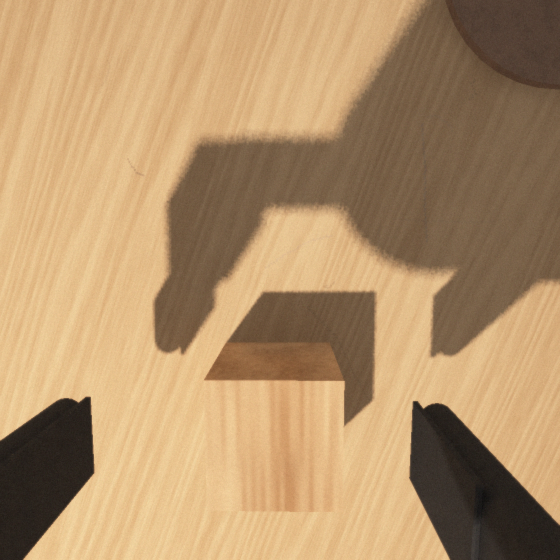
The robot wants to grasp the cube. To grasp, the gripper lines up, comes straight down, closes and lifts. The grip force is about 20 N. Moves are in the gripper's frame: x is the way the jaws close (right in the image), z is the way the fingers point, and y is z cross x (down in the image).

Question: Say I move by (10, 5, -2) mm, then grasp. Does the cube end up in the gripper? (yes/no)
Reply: no
